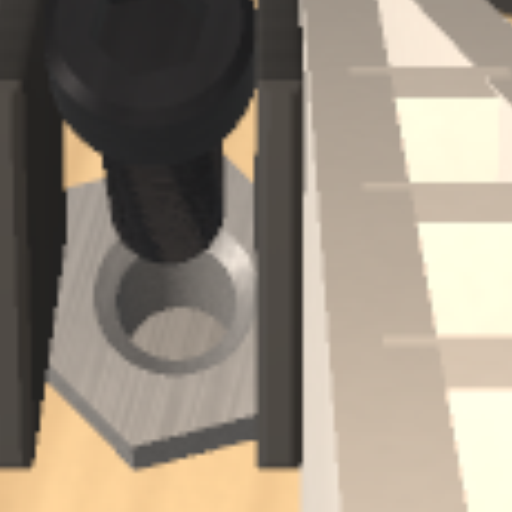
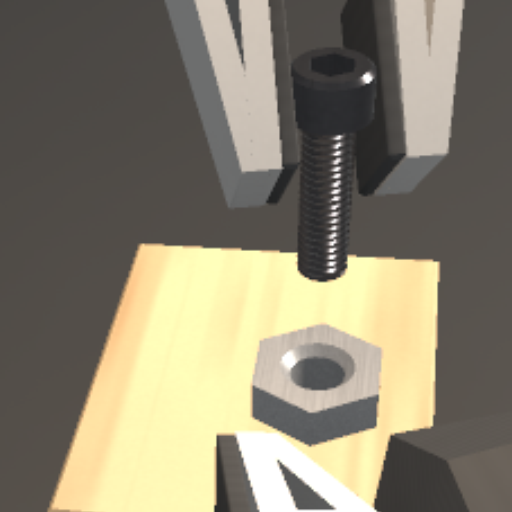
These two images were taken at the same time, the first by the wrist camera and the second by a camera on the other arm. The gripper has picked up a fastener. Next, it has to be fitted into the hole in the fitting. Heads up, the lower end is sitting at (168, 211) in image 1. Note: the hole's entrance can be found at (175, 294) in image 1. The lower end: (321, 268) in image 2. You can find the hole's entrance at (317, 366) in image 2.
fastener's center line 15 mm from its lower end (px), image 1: (157, 108)
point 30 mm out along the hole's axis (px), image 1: (160, 105)
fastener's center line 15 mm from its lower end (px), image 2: (327, 155)
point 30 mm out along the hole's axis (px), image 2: (326, 154)
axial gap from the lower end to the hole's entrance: 14.8 mm
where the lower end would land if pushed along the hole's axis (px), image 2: (317, 365)
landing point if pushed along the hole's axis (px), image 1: (175, 296)
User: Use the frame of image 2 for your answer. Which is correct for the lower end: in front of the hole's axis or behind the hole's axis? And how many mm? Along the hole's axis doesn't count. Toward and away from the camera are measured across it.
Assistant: behind, 0.1 mm
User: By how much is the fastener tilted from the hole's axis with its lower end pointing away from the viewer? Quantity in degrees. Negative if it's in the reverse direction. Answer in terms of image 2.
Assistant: 0
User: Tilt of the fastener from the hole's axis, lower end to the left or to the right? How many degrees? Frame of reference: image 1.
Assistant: 0°
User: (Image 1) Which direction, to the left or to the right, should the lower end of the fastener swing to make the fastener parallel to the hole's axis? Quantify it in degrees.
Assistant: 0°
